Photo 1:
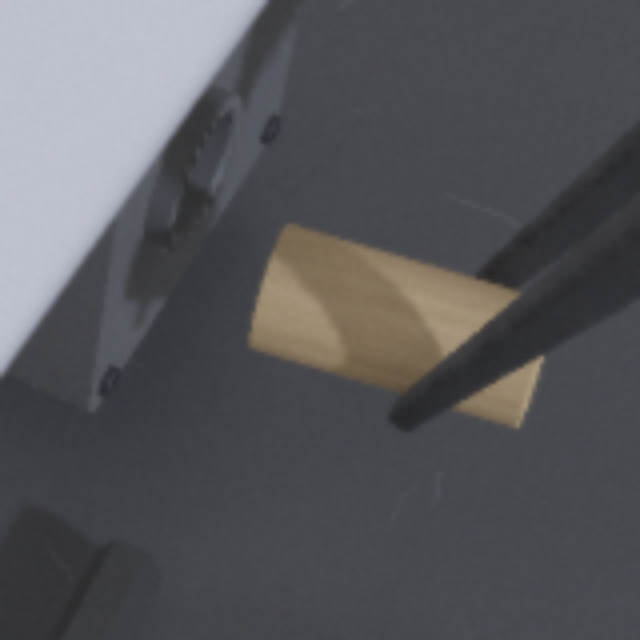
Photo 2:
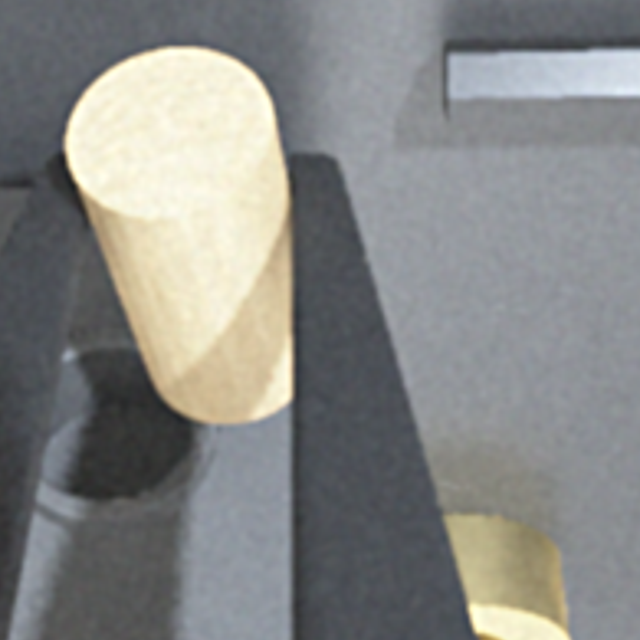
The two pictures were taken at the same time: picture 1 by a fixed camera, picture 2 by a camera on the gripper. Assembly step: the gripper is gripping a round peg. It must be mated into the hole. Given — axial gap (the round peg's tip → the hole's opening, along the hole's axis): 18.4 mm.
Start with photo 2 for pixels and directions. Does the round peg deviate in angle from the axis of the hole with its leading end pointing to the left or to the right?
right
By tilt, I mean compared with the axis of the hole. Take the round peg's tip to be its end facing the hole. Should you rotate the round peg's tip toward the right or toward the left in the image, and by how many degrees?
Toward the left, 7°
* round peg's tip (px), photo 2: (232, 344)
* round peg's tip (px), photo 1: (270, 286)
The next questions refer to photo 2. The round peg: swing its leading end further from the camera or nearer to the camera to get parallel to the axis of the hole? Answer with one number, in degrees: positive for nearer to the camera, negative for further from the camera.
1
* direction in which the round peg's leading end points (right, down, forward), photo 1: [-0.94, -0.30, 0.16]
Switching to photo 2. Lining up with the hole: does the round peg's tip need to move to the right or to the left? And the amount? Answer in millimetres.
15.4 mm left
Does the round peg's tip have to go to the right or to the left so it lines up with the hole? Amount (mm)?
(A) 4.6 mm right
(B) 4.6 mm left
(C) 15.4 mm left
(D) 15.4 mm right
C
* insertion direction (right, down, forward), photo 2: [-0.02, 0.65, 0.76]
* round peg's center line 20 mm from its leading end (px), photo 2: (205, 254)
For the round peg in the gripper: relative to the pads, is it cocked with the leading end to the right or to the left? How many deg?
7° right
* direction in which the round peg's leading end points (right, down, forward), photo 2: [0.10, 0.62, 0.78]
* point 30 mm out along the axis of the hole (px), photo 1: (379, 250)
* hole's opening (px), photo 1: (206, 174)
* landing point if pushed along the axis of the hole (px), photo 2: (234, 422)
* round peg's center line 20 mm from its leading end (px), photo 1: (394, 323)
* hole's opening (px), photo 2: (109, 418)
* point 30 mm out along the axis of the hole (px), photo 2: (89, 285)
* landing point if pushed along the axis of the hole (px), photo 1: (163, 239)
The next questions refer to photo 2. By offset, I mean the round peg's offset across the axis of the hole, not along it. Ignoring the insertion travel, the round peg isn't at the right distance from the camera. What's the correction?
Move it farther from the camera.
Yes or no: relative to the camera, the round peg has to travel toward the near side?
No
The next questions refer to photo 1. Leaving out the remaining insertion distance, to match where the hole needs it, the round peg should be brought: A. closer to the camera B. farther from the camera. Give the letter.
B
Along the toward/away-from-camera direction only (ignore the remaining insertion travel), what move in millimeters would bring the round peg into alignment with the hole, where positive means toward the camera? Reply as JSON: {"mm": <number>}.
{"mm": -10.2}
